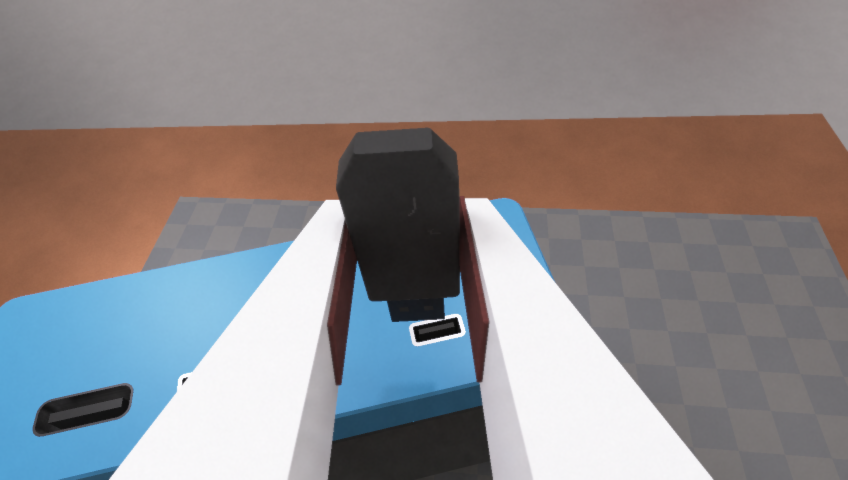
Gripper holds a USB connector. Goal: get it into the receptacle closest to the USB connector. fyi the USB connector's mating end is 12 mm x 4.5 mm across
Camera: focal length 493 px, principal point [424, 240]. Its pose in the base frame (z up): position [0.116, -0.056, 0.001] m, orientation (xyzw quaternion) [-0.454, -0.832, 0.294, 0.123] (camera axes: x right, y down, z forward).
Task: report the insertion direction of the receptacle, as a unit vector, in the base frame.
[0.00, 0.00, -1.00]
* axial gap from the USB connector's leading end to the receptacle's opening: 20.5 mm

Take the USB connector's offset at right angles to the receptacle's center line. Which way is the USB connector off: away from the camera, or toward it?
toward

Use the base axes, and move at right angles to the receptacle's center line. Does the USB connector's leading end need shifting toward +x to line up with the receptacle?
no

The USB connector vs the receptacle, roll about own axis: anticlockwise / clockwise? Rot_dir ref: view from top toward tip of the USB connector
clockwise

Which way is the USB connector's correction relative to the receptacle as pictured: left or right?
Right

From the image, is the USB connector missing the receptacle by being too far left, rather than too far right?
Yes
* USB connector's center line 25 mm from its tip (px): [408, 247]
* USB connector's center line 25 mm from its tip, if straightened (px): [408, 247]

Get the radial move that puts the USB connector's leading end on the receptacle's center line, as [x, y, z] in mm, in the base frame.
[-6.8, -0.3, 0.0]
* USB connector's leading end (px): [418, 312]

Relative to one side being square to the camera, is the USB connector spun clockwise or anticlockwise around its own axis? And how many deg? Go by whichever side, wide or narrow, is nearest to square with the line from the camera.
6 deg clockwise
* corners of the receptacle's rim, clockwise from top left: [412, 326], [457, 316], [462, 332], [416, 343]
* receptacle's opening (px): [437, 329]
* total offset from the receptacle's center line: 6.8 mm
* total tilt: 0 deg
